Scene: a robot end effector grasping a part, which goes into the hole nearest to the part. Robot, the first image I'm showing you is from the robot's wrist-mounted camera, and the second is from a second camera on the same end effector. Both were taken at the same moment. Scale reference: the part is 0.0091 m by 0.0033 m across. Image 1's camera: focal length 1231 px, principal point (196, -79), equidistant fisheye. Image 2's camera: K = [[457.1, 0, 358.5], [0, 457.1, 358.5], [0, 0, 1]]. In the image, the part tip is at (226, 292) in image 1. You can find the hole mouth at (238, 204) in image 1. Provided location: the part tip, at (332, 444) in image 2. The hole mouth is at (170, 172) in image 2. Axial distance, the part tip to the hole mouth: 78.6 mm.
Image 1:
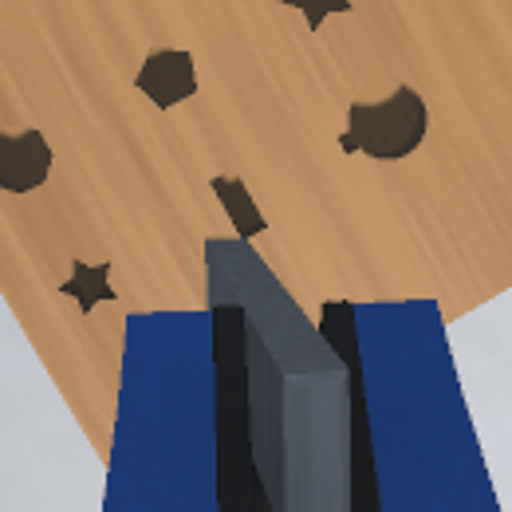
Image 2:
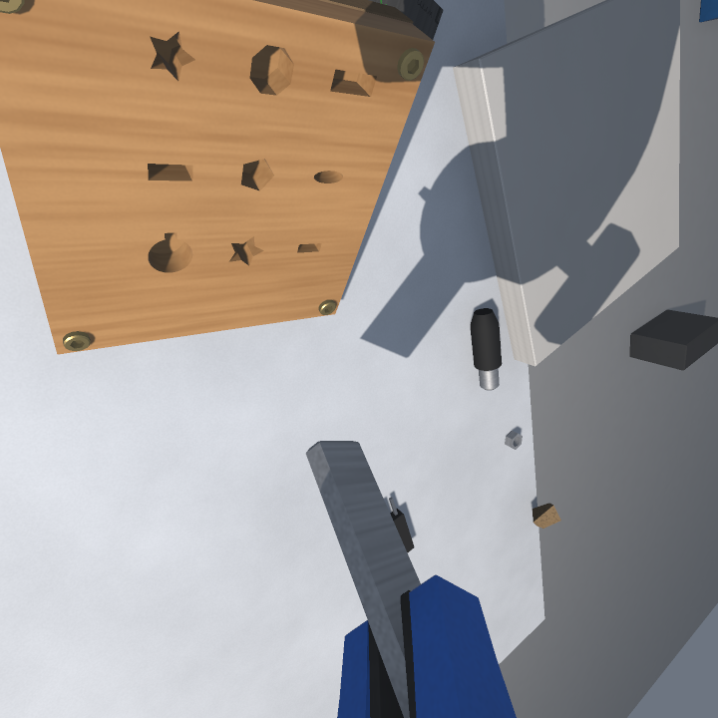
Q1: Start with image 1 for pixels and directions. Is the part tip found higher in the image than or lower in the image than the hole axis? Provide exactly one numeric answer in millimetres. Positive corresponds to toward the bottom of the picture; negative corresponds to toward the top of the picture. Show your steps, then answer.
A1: Tip at (226, 292), hole at (238, 204)
Gap along the axis ≈ 78.6 mm
Pushed straight in, it lands at (209, 178)
Its miss has a component of 25.7 px toward the top of the picture
Scale that way ≈ 6.85 px/mm
Offset = 25.7 / 6.85 = 3.8 mm
So: -3.8
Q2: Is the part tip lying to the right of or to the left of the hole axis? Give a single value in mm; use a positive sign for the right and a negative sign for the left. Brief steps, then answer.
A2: Tip at (226, 292), hole at (238, 204)
Gap along the axis ≈ 78.6 mm
Pushed straight in, it lands at (209, 178)
Its miss has a component of 29.0 px to the left
Scale that way ≈ 6.96 px/mm
Offset = 29.0 / 6.96 = 4.2 mm
So: -4.2
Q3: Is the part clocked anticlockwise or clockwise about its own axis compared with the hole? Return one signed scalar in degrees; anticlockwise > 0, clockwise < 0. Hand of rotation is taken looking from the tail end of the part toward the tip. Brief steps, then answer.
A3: Across its tip, its midline runs from (213, 292) to (239, 291)
Matched to the hole, that would run from (214, 298) to (238, 285)
So it's rolled about 27° clockwise
So: -27
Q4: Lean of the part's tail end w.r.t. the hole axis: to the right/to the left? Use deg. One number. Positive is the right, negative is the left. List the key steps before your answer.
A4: Tip at (226, 292)
30 mm back along its center line: (285, 401)
If it were straight, that would be at (242, 400)
The difference has a component of 43.4 px to the right
At about 17.64 px/mm, that's 43.4 / 17.64 = 2.5 mm
Its tail end leans asin(2.5 / 30) = 5° that way, so its tip points to the left
So: 5
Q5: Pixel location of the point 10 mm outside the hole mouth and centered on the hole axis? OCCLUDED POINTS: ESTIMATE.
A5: (241, 214)
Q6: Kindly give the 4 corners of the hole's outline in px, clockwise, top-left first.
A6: (208, 181), (234, 167), (268, 227), (242, 241)
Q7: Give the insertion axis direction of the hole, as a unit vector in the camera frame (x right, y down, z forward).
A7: [-0.01, 0.09, 1.00]
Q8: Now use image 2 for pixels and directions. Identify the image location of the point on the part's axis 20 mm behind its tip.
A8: (385, 575)
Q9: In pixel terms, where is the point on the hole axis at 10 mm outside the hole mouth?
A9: (181, 197)
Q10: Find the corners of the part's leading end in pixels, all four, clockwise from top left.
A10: (309, 448), (318, 441), (353, 440), (344, 447)
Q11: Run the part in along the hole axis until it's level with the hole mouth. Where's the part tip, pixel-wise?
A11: (194, 166)
